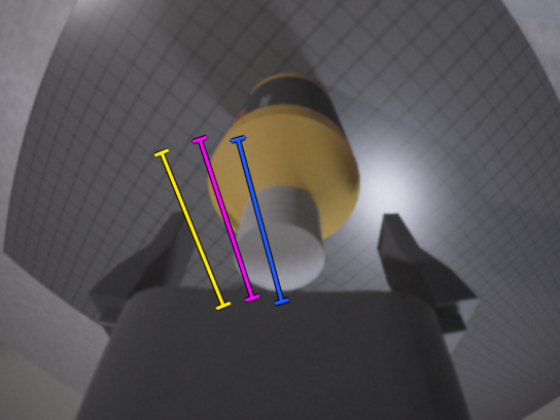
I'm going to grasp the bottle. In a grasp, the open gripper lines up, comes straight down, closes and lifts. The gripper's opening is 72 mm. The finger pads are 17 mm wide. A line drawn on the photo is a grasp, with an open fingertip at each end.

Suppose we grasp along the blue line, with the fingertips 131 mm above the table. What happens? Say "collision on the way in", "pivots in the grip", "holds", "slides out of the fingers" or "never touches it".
holds
